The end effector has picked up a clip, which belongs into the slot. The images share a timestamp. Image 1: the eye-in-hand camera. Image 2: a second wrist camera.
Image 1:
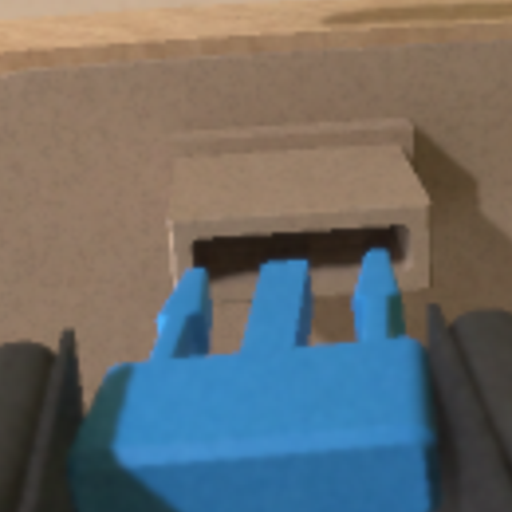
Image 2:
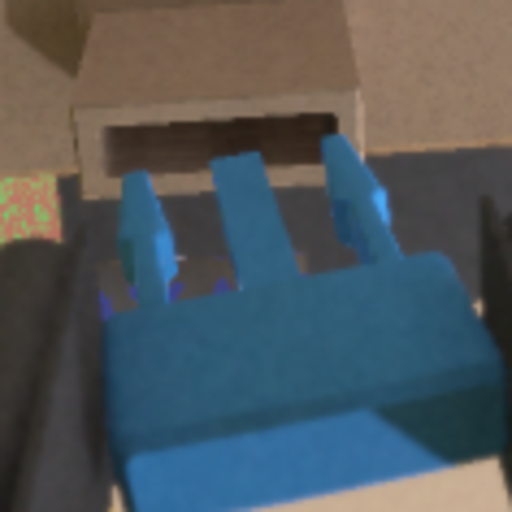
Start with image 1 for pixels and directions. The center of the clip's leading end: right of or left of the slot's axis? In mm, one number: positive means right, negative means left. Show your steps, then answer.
Tip at [288, 282], slot at [302, 255]
Gap along the axis ≈ 7.9 mm
Pushed straight in, it lands at [284, 258]
Its miss has a component of 17.8 px left
Scale that way ≈ 9.43 px/mm
Offset = 17.8 / 9.43 = 1.9 mm
=> -1.9
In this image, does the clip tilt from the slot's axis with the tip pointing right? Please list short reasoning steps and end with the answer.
Tip at [288, 282]
30 mm back along its center line: [264, 411]
If it were straight, that would be at [308, 407]
The difference has a component of 44.3 px left
At about 12.62 px/mm, that's 44.3 / 12.62 = 3.5 mm
Its back end leans asin(3.5 / 30) = 7° that way, so its tip points right
=> yes
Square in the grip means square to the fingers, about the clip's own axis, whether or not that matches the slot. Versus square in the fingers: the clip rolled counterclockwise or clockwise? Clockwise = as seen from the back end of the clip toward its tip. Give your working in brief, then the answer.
Across its tip, its midline runs from [188, 292] to [390, 272]
Square in the fingers, that would run from [187, 285] to [391, 279]
So it's rolled about 4° counterclockwise
=> counterclockwise
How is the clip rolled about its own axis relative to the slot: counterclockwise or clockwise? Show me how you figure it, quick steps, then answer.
Across its tip, its midline runs from [188, 292] to [390, 272]
Matched to the slot, that would run from [187, 285] to [391, 279]
So it's rolled about 4° counterclockwise
=> counterclockwise
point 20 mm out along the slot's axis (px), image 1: [315, 323]
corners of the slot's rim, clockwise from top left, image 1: [190, 238], [410, 224], [411, 272], [194, 287]
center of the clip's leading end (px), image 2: [237, 178]
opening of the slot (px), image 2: [218, 145]
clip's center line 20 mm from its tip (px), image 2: [268, 283]
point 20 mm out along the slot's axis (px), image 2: [216, 243]
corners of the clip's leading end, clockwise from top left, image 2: [121, 174], [344, 133], [351, 181], [131, 222]
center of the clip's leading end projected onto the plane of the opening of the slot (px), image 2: [237, 142]
